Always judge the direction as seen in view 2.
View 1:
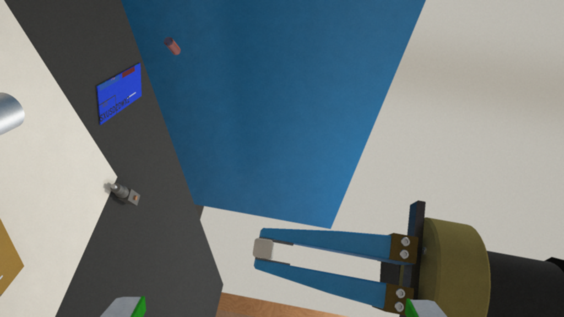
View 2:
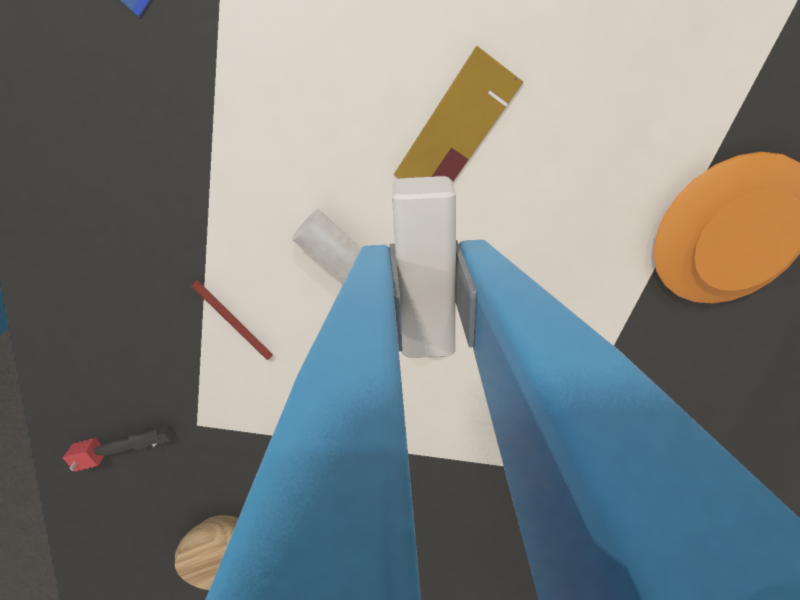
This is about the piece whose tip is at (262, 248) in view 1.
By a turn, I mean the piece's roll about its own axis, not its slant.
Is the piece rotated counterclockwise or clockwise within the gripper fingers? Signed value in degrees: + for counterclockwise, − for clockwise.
-3
